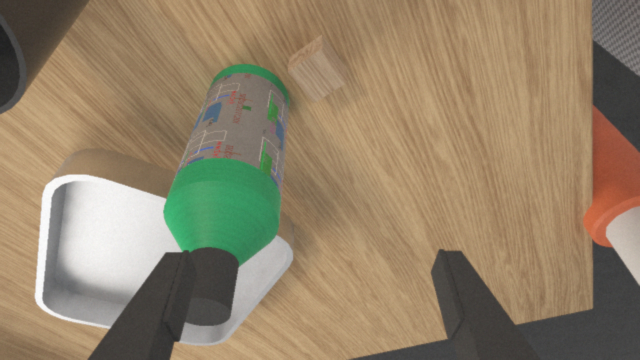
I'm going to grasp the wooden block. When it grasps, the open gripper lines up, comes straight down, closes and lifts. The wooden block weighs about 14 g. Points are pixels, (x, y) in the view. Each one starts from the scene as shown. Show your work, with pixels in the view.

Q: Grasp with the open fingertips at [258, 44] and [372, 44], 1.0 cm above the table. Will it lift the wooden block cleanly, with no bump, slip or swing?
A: Way in: clear.
The fingers overlap it by 1.4 cm from their tips.
They meet a corner or a slope.
That's too steep for friction to hold.
Answer: No.

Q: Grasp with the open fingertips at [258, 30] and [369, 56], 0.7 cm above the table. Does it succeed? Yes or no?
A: Way in: clear.
The fingers overlap it by 1.7 cm from their tips.
They meet a corner or a slope.
That's too steep for friction to hold.
Answer: No
